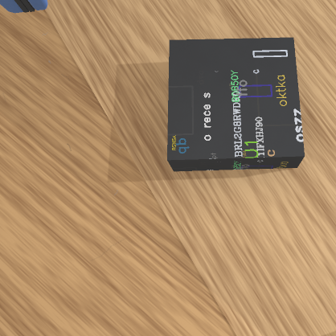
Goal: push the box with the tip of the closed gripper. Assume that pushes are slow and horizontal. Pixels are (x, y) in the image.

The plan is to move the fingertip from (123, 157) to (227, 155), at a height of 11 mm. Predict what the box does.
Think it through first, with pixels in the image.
In the image, it goes mostly right.
The center of mass is at (233, 104).
The push's line passes below the center of mass.
Pushing right, below the center of mass, turns it counterclockwise.
Answer: It slides, and turns counterclockwise by about 30° (seen from above).
